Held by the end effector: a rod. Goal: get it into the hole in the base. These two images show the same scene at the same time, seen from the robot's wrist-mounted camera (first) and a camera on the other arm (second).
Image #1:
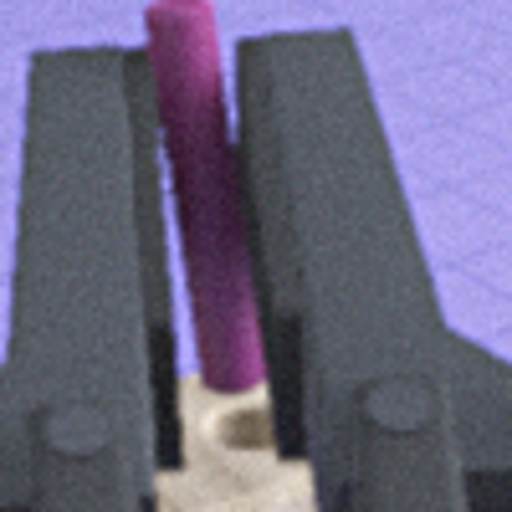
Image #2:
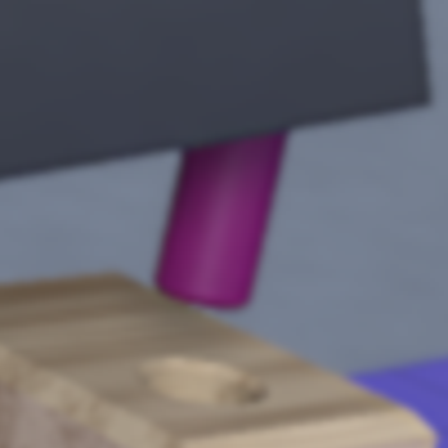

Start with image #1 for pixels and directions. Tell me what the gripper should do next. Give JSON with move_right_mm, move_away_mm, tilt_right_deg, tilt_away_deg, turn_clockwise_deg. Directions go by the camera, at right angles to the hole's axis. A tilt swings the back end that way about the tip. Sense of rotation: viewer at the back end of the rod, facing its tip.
{"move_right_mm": 1.2, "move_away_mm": 0.8, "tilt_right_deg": 9, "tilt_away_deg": -5, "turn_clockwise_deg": 0}
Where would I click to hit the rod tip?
(235, 383)
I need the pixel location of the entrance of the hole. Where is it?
(248, 425)
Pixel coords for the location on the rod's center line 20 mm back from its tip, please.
(203, 176)
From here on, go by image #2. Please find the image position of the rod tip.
(199, 301)
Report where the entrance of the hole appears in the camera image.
(201, 381)
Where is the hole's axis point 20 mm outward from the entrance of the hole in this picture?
(250, 71)
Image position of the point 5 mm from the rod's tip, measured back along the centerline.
(216, 223)
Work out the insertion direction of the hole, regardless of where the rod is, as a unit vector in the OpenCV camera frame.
[-0.14, 0.95, 0.29]
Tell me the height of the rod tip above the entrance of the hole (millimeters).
4.8
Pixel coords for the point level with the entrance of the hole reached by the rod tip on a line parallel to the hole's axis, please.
(187, 374)
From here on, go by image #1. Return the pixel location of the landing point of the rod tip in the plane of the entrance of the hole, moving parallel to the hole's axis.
(234, 429)
